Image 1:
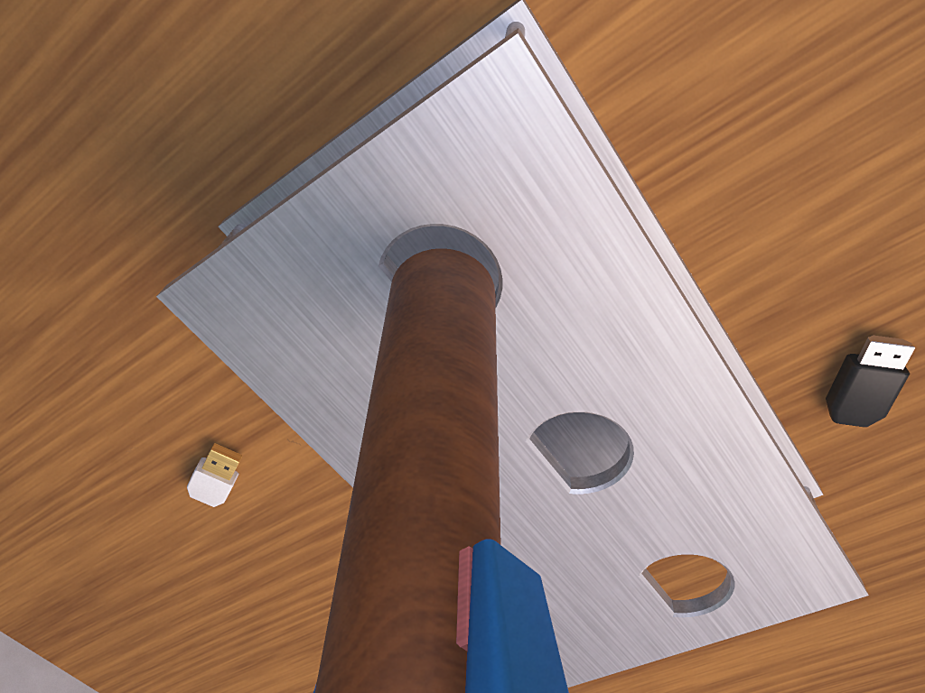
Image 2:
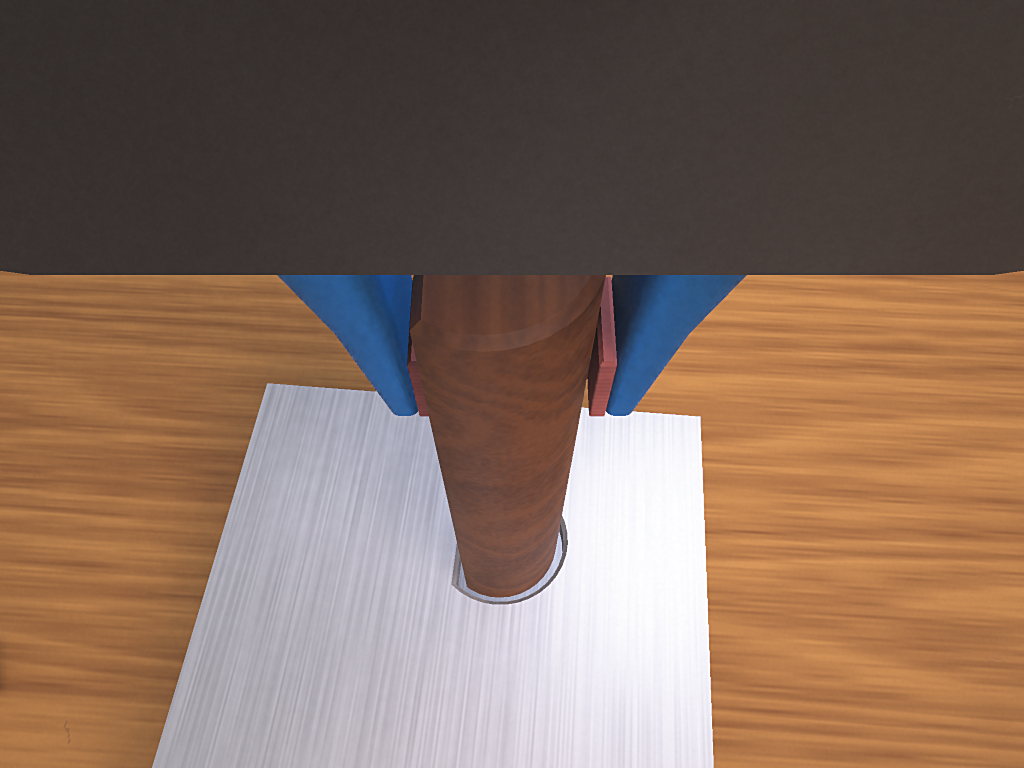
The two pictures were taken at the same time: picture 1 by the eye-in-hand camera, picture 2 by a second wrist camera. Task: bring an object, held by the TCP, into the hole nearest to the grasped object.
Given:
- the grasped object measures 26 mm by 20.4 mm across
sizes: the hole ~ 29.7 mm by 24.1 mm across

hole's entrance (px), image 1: [439, 282]
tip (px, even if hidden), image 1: [442, 291]
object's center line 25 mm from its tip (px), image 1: [437, 353]
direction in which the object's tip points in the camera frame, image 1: [0.02, -0.61, 0.79]
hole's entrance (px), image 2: [500, 538]
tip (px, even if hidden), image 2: [500, 542]
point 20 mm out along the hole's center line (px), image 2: [499, 504]
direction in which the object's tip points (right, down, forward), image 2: [0.00, 0.45, 0.89]
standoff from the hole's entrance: 2.2 mm
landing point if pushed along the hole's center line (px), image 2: [500, 545]
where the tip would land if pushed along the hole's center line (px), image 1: [443, 287]
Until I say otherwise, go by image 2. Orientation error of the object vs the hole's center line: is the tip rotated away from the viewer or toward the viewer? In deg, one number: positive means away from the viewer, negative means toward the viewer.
5
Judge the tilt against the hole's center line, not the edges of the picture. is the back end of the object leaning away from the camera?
no
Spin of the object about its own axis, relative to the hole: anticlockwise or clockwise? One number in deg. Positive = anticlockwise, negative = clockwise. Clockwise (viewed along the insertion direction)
5
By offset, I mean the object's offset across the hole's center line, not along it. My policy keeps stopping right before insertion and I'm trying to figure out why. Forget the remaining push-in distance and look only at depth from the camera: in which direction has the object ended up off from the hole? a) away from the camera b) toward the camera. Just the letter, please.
b
